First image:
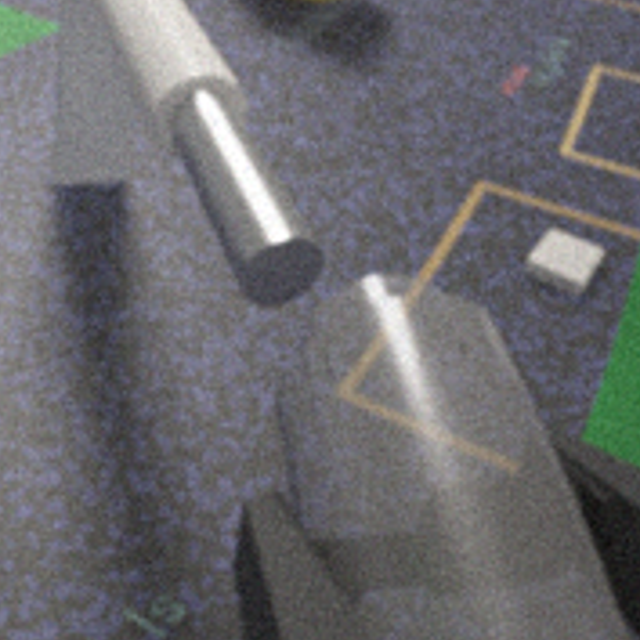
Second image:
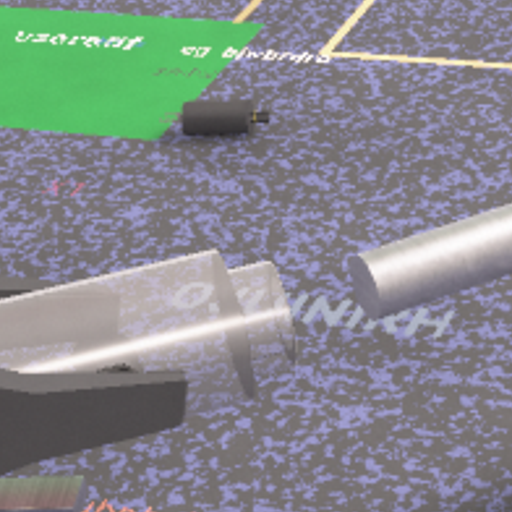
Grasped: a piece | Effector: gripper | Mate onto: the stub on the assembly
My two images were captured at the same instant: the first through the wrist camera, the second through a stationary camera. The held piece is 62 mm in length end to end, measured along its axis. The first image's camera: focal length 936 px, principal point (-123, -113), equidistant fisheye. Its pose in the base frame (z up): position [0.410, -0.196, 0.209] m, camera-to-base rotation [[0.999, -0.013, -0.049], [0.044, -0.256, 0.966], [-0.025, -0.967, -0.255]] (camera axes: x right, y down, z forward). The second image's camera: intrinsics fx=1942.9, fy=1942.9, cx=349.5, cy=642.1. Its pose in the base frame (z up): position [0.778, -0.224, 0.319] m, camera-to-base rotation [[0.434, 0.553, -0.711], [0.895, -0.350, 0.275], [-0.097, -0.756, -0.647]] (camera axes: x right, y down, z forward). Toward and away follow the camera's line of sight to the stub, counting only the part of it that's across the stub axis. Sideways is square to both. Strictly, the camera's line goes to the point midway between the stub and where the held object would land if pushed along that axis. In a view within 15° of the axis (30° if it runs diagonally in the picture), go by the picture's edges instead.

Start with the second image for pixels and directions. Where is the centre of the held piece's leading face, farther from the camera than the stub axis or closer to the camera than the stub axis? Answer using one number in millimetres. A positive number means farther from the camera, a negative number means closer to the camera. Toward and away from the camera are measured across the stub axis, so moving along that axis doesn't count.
-7
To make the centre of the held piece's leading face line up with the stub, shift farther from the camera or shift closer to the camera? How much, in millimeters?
farther, 7 mm
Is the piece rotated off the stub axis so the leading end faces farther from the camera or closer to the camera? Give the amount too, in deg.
closer, 8 degrees
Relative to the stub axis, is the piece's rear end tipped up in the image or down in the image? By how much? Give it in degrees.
up, 5 degrees
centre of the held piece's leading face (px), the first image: (373, 333)
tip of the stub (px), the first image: (282, 273)
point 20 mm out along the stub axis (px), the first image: (326, 359)
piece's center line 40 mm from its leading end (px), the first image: (445, 573)
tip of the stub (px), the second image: (364, 288)
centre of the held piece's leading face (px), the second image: (281, 313)
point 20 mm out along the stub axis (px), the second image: (274, 318)
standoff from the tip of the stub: 20 mm
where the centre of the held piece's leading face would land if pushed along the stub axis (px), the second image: (376, 282)
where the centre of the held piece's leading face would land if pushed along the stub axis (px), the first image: (322, 246)
